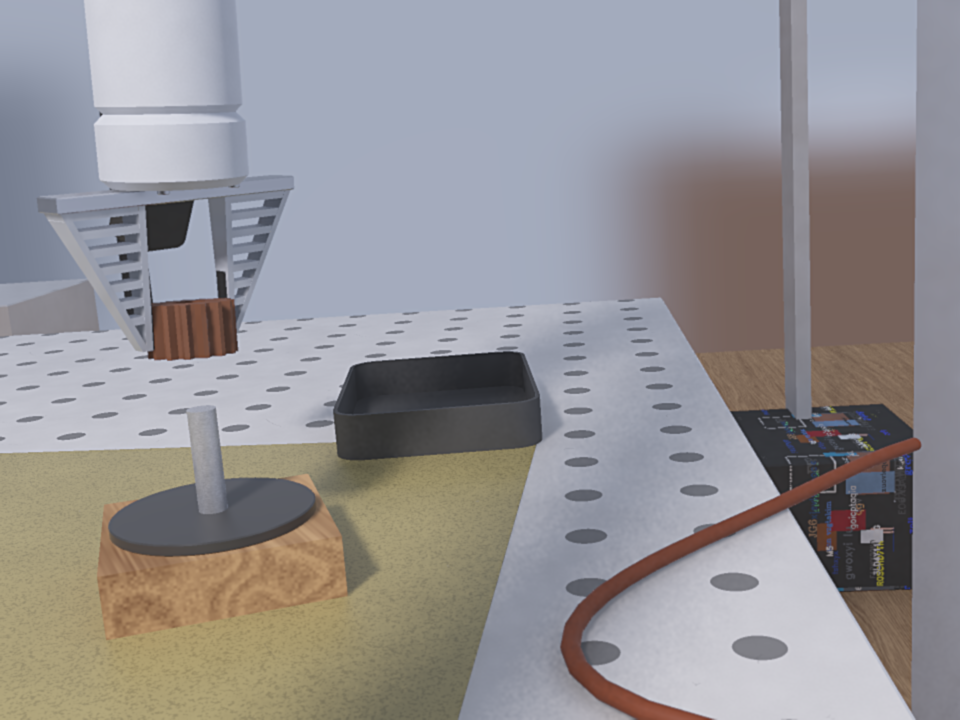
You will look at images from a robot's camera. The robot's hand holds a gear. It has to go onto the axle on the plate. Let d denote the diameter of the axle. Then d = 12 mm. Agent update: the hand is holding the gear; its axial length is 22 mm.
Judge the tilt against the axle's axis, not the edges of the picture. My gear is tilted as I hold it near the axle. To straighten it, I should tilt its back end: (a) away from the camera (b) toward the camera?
b

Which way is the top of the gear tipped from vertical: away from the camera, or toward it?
away

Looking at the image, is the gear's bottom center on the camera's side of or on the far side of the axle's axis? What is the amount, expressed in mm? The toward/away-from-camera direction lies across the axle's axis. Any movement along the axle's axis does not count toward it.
5.2 mm to the far side

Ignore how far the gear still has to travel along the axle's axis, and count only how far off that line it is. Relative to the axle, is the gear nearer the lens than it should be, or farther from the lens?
Farther

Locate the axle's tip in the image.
[201, 408]

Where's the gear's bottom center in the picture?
[193, 354]

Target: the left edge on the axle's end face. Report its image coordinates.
[186, 410]

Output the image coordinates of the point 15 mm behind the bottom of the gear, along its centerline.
[190, 318]

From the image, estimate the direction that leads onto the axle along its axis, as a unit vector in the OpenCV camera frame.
[0.07, 0.98, 0.20]

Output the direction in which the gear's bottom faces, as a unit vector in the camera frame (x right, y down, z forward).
[0.05, 0.99, 0.13]

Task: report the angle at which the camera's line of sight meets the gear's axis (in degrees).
83.7

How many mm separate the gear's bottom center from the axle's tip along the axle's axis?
22.1 mm

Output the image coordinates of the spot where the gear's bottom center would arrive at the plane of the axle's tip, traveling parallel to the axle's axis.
[199, 406]
